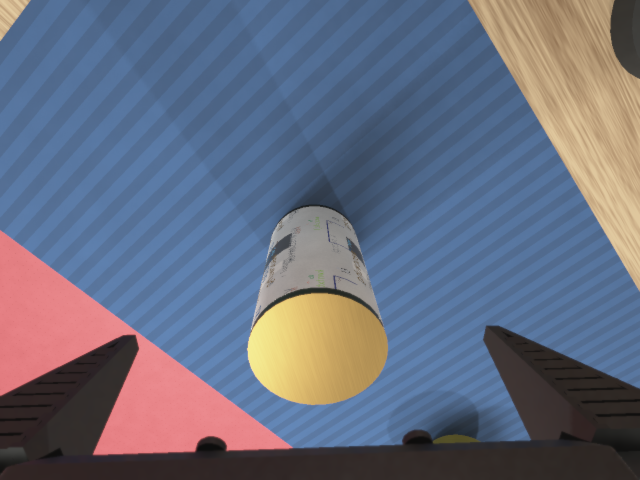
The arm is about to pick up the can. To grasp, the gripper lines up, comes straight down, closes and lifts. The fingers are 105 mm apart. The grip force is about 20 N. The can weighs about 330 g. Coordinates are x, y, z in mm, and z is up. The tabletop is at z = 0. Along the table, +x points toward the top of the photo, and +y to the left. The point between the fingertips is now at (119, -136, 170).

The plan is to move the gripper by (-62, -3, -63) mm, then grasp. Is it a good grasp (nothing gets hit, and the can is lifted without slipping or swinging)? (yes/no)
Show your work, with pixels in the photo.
Open fingertips: (217, 358) and (417, 353)
Their height above the table: 107 mm
Way in: clear.
The fingers overlap it by 15 mm from their tips.
Width at the pads: 62 mm
Once gripped, the pads press on it about 15° from head-on.
Weight: about 330 g
Center of mass: (315, 286), 15 mm horizontally from the middle of where it's gripped
The pads can hold that.
Answer: yes

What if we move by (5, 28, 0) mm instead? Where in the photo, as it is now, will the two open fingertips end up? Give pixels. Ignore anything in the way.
(36, 330) and (393, 321)

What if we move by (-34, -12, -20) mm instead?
(208, 377) and (477, 369)

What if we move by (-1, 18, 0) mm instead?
(78, 344) and (427, 335)

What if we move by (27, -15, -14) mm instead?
(190, 241) and (529, 234)
